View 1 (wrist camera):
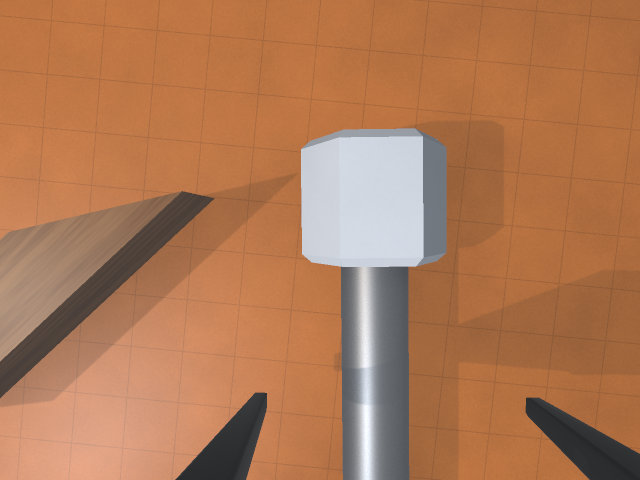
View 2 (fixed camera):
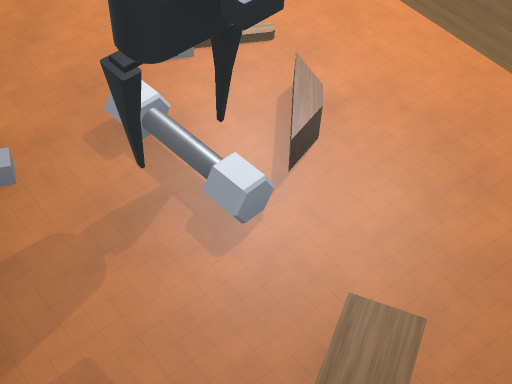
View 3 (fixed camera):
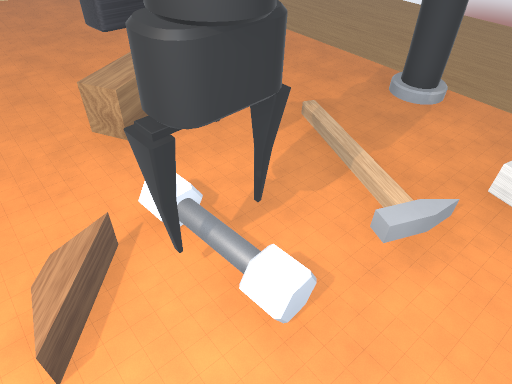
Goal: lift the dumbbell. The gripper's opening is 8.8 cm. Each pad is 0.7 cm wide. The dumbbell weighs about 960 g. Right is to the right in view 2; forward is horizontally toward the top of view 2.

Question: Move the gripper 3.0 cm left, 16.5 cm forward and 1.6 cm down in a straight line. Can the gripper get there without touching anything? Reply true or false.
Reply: false
